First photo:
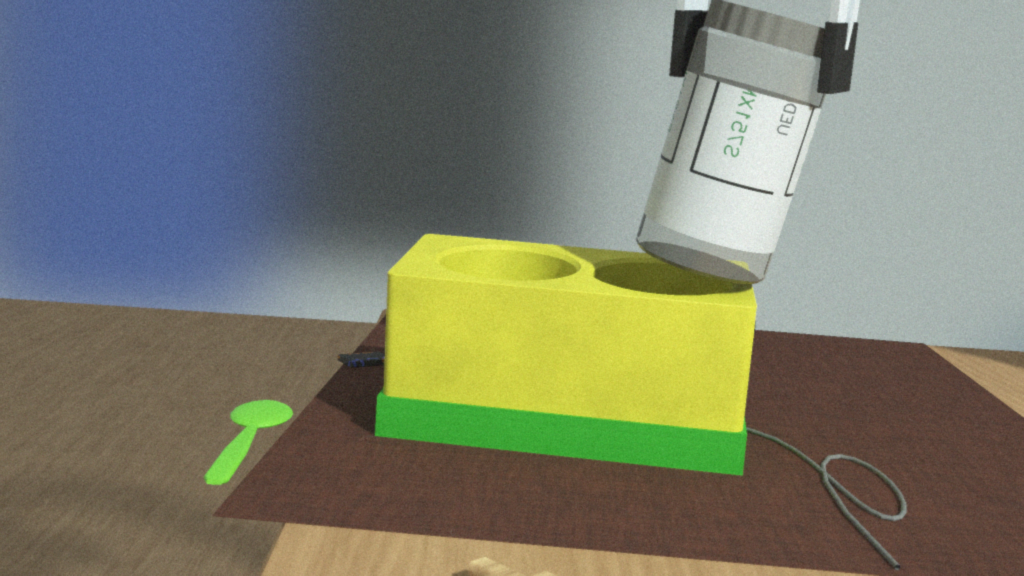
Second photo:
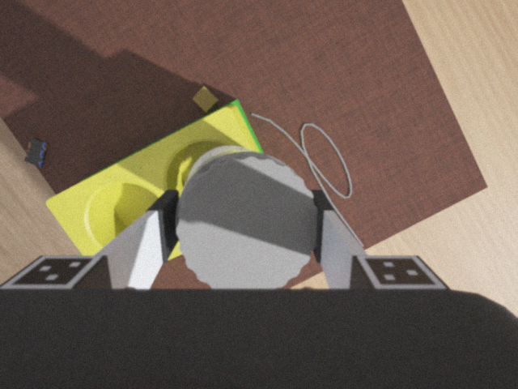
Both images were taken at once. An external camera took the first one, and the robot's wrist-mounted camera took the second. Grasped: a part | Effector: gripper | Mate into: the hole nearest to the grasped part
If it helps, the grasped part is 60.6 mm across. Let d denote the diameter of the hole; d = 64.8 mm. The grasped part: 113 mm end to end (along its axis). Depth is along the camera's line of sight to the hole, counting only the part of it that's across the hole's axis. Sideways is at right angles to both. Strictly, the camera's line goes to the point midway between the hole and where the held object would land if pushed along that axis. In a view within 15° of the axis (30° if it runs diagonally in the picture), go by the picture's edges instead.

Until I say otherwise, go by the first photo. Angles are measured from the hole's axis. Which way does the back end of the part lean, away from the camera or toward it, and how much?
Away from the camera, 2 degrees.

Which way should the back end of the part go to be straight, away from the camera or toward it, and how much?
Toward the camera, 2 degrees.

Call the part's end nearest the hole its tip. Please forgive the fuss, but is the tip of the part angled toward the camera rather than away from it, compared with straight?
Yes

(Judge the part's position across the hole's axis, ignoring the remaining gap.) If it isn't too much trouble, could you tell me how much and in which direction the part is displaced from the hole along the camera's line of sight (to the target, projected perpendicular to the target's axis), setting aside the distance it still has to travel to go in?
7.1 mm toward the camera

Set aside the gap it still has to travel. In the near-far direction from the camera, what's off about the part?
It's too near the camera.

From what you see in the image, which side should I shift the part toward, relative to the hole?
The left

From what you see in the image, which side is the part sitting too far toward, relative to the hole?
The right

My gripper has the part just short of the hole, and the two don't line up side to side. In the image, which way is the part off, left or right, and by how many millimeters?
Right, 15.8 mm

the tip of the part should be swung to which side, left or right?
right
